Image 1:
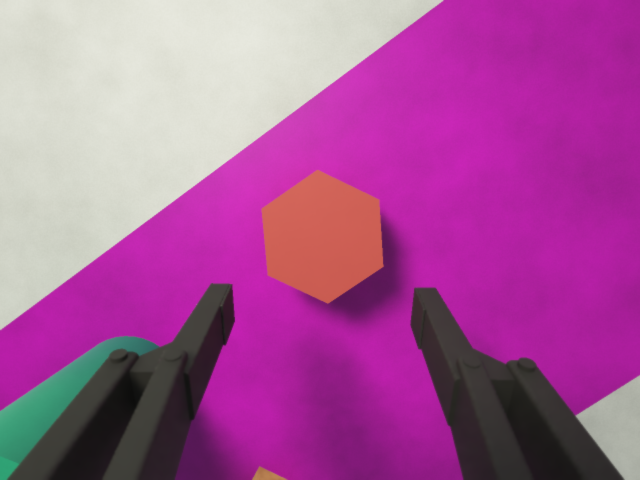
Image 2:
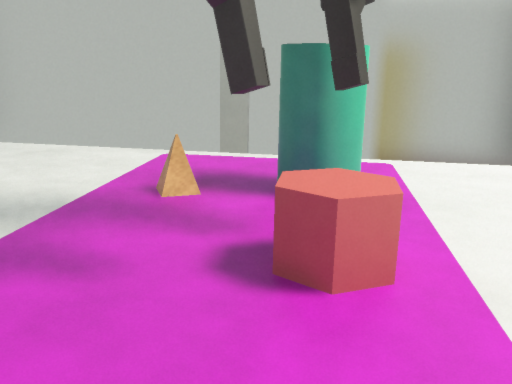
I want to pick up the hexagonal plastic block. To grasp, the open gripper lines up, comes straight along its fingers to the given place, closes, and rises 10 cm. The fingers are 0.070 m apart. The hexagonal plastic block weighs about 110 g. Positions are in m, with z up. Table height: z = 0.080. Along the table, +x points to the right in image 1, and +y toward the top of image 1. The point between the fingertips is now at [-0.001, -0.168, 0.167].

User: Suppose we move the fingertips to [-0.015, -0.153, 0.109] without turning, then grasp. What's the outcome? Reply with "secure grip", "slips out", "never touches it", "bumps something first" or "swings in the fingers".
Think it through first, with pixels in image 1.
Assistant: Open fingertips: [230, 245] and [362, 248]
Their height above the table: 0.029 m
Way in: a finger hits the hexagonal plastic block at [367, 276].
Answer: bumps something first

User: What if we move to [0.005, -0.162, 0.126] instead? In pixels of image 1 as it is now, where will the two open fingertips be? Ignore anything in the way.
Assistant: [264, 268] and [407, 271]

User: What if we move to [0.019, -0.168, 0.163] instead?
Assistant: [285, 300] and [460, 303]

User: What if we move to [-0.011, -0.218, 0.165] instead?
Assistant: [214, 420] and [383, 424]

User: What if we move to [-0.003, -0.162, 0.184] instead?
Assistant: [215, 300] and [414, 304]

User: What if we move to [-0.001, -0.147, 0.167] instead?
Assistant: [232, 252] and [413, 255]

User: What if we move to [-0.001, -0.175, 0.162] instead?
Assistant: [236, 317] and [409, 320]

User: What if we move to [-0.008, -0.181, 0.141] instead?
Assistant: [231, 314] and [383, 317]

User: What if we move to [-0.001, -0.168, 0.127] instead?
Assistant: [251, 281] and [394, 284]
